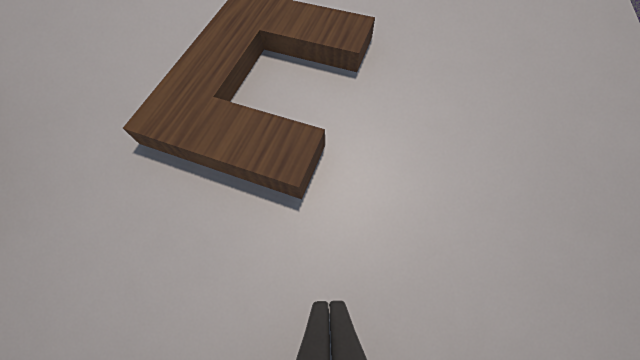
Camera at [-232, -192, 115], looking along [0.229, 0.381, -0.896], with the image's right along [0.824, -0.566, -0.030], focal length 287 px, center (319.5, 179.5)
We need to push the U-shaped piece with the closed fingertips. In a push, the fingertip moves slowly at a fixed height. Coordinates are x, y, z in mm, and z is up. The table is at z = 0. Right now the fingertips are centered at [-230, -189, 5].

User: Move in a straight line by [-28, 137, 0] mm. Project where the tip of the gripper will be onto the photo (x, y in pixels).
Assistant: [127, 99]

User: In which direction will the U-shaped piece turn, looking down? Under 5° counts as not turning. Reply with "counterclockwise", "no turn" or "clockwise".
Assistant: clockwise
